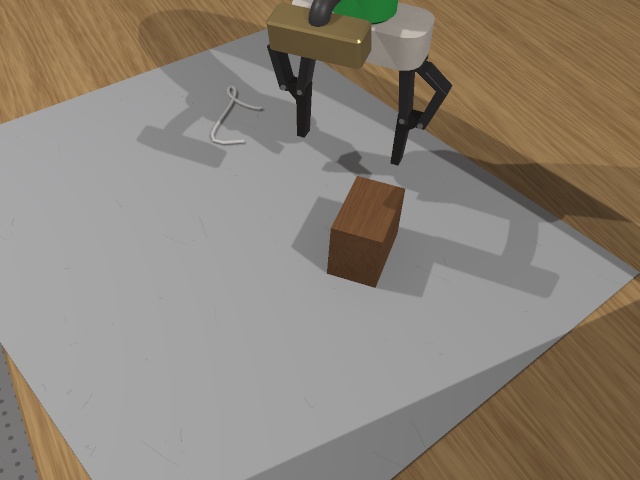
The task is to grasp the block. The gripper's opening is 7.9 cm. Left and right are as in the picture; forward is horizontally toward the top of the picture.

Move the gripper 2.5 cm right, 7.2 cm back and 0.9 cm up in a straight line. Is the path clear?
Yes.
